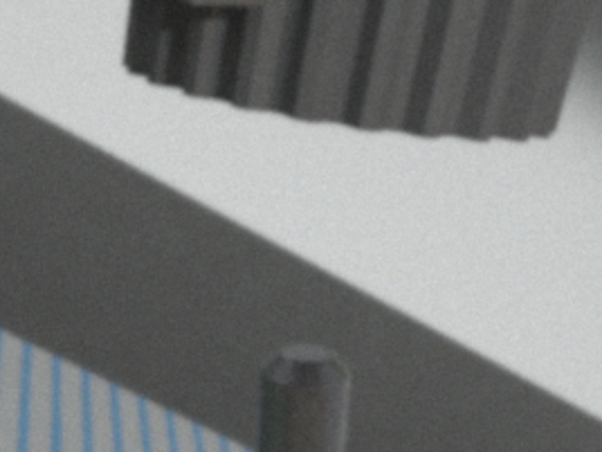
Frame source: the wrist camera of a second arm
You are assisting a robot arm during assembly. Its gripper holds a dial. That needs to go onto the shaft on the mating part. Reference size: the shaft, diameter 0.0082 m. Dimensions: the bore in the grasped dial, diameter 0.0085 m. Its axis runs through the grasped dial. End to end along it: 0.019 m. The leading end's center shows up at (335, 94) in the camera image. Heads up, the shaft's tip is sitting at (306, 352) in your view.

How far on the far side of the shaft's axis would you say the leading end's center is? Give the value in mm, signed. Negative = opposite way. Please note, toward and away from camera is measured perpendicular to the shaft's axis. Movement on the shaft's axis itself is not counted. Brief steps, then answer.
Leading end at (335, 94), shaft at (306, 352)
Gap along the axis ≈ 22.7 mm
Pushed straight on, it lands at (315, 361)
Its miss has a component of 8.8 px closer to the camera
Scale that way ≈ 3.7 px/mm
Offset = 8.8 / 3.7 = 2.4 mm
So: -2.4
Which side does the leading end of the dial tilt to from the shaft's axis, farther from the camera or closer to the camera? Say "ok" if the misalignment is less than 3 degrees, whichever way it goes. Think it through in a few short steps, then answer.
If it were straight, the dial would be seen about 82° from end-on
It's seen about 83° from end-on
Its back end leans 83 - 82 = 1° farther from the camera, so its leading end points closer to the camera
So: ok
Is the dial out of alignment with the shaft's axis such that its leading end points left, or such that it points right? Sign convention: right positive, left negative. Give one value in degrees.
-7
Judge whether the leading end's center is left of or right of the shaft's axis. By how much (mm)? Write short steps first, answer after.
Leading end at (335, 94), shaft at (306, 352)
Gap along the axis ≈ 22.7 mm
Pushed straight on, it lands at (315, 361)
Its miss has a component of 9.6 px right
Scale that way ≈ 11.27 px/mm
Offset = 9.6 / 11.27 = 0.9 mm
So: right, 0.9 mm
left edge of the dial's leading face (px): (140, 64)
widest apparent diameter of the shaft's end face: 52 px
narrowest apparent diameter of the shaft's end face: 17 px
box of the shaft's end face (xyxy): [280, 344, 332, 361]
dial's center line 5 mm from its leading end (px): (348, 28)
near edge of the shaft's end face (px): (305, 361)
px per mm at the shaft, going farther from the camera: 3.6
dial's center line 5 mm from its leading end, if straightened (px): (340, 27)
